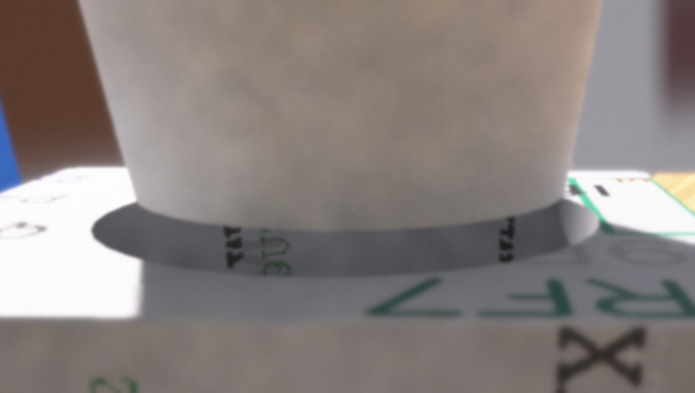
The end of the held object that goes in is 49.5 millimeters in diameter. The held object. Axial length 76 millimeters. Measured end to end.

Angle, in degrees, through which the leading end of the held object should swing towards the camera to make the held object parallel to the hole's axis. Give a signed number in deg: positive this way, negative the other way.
-0.1
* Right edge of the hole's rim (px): [591, 209]
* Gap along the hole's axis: 3.7 mm
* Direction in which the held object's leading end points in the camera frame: [0.00, 0.92, 0.39]
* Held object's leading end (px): [354, 186]
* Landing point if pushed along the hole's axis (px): [355, 217]
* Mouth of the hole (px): [351, 213]
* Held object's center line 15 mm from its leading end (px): [349, 50]
